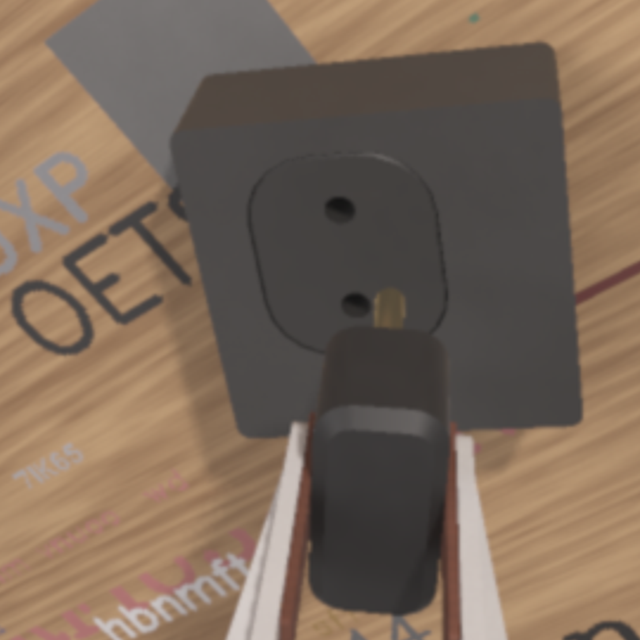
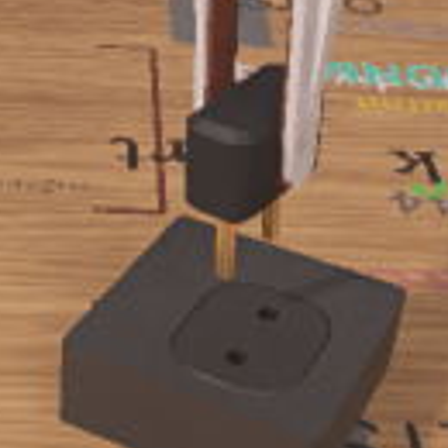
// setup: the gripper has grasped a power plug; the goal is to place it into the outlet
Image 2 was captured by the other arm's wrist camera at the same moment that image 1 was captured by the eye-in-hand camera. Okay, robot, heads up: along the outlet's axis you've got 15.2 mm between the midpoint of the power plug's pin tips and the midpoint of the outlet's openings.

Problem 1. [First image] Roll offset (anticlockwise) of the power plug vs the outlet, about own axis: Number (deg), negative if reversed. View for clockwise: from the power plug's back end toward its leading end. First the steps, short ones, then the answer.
Across its leading end, its midline runs from (374, 348) to (400, 350)
Matched to the outlet, that would run from (374, 350) to (400, 348)
So it's rolled about 10° clockwise
Final answer: -10
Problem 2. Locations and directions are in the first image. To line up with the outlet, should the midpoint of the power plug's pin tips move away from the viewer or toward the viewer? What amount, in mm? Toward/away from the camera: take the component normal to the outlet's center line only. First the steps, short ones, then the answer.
The first image: leading end at (387, 349), outlet at (348, 258)
The second image: leading end at (247, 255), outlet at (252, 335)
Let g be the gap along the axis, d the offset away from the first image's camera, and s the offset to the right in the first image
s ≈ 8.8 mm
In the first image it looks 12.9 mm out along the axis: 0.54 g + 0.84 d - 0.03 s = 12.9
In the second image it looks 18.1 mm out along the axis: 0.79 g + 0.51 d + 0.34 s = 18.1
Solving: g = 15.4 mm, d = 5.8 mm
Final answer: toward, 5.8 mm
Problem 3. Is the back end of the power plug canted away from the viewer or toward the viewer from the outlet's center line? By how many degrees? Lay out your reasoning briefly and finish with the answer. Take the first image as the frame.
Leading end at (387, 349)
30 mm back along its center line: (379, 469)
If it were straight, that would be at (369, 477)
The difference has a component of 9.6 px toward the viewer
At about 5.5 px/mm, that's 9.6 / 5.5 = 1.7 mm
Its back end leans asin(1.7 / 30) = 3° that way, so its leading end points away from the viewer
Final answer: toward, 3 deg
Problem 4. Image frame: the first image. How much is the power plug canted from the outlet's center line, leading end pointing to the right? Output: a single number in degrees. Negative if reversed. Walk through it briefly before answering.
Leading end at (387, 349)
30 mm back along its center line: (379, 469)
If it were straight, that would be at (369, 477)
The difference has a component of 8.0 px to the right
At about 7.27 px/mm, that's 8.0 / 7.27 = 1.1 mm
Its back end leans asin(1.1 / 30) = 2° that way, so its leading end points to the left
Final answer: -2
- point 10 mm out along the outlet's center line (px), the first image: (341, 291)
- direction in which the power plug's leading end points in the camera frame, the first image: [0.09, -0.43, 0.90]
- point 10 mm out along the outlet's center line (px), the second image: (257, 300)
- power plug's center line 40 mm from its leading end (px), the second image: (257, 102)
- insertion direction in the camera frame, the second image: [-0.06, 0.79, 0.60]
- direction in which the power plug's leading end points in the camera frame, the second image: [0.00, 0.79, 0.62]
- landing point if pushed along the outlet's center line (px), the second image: (239, 307)
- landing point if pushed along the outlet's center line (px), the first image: (394, 296)
